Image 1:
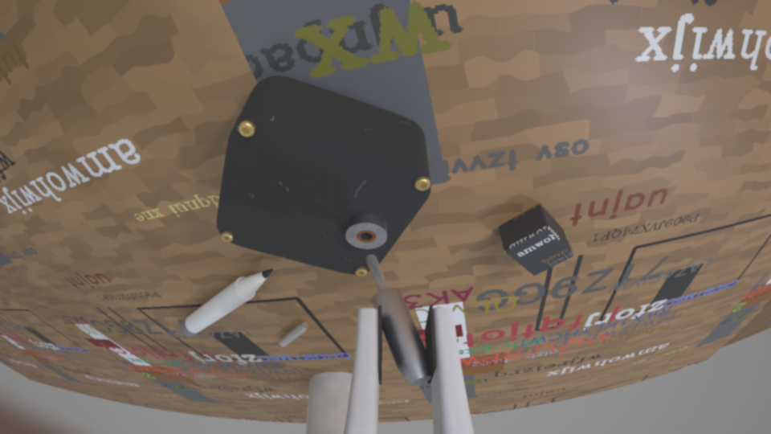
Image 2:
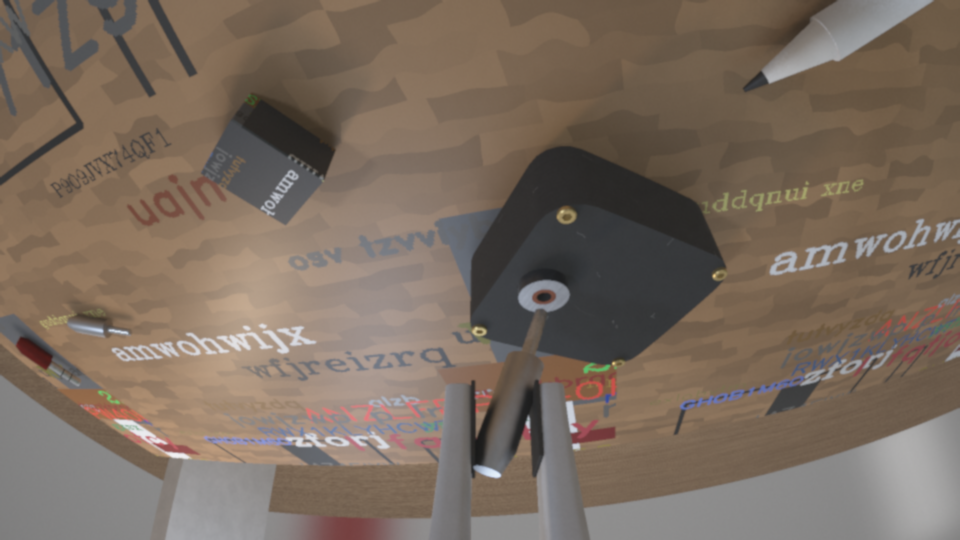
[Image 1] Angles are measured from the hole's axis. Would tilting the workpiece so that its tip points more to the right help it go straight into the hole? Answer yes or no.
yes
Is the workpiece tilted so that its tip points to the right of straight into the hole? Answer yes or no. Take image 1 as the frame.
no
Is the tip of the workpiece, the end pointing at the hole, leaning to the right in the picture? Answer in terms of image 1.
No
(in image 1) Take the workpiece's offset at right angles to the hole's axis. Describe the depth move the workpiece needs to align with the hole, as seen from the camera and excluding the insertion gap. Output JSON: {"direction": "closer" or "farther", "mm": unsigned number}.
{"direction": "closer", "mm": 2.7}
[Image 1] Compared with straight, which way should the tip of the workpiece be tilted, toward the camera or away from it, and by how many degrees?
Toward the camera, 2°
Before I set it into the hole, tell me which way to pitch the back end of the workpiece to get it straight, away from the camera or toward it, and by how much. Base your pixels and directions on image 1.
Away from the camera by 2°
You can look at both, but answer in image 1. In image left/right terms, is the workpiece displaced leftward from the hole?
No
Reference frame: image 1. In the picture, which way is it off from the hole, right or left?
right
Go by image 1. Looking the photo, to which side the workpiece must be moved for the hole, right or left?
Left
